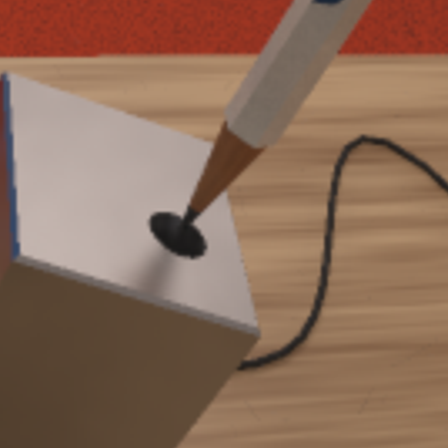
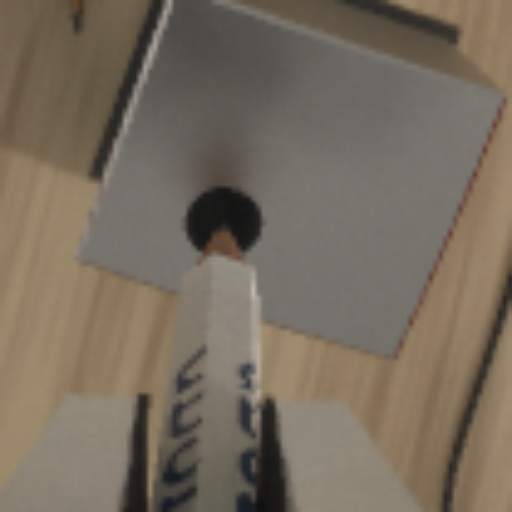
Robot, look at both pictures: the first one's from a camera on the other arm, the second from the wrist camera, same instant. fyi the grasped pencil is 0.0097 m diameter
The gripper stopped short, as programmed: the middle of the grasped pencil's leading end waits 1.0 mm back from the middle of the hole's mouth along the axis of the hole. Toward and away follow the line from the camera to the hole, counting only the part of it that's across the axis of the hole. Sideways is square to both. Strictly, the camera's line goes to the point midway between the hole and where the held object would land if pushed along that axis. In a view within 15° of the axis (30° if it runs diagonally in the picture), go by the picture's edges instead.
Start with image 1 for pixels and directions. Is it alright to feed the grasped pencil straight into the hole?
Yes. It's lined up and straight, so slide it straight in.
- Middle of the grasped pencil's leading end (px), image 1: (180, 230)
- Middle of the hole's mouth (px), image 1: (177, 234)
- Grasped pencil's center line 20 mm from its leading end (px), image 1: (240, 141)
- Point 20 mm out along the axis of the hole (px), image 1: (236, 145)
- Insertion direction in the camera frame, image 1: [-0.37, 0.74, 0.57]
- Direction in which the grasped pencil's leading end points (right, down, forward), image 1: [-0.37, 0.72, 0.58]
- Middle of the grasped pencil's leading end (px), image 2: (223, 226)
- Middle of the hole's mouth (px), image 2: (223, 223)
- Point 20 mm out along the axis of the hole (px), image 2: (223, 277)
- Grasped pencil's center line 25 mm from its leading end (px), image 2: (220, 296)
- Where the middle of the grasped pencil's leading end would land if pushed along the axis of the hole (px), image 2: (223, 223)
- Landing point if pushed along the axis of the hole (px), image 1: (178, 234)
